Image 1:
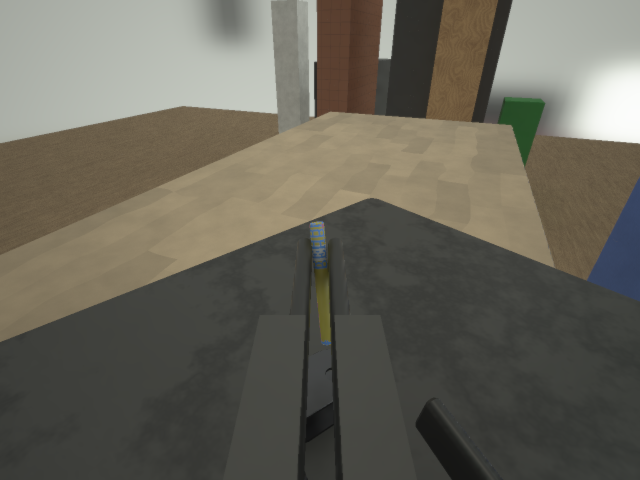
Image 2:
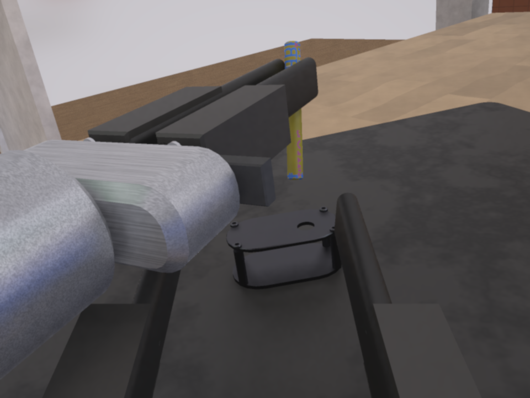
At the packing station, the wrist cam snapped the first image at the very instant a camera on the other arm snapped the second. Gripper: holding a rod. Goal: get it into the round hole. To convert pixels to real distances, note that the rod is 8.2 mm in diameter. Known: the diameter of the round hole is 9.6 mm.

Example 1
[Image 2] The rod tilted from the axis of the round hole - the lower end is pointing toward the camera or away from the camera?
Toward
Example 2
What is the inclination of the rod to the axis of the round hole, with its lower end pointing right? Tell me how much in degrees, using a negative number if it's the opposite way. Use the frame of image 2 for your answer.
-5
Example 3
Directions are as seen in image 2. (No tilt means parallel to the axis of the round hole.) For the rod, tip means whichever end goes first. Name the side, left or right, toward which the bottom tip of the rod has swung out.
left
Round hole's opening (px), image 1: (332, 373)
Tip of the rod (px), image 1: (328, 343)
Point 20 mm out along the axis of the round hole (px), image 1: (333, 351)
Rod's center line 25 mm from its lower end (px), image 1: (324, 302)
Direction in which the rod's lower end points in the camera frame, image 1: [0.10, 0.99, 0.12]
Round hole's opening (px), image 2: (305, 225)
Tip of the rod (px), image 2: (295, 179)
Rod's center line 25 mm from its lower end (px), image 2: (294, 131)
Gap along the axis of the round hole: 27.4 mm
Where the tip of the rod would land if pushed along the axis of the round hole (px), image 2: (300, 225)
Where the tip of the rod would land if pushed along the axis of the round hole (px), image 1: (327, 374)
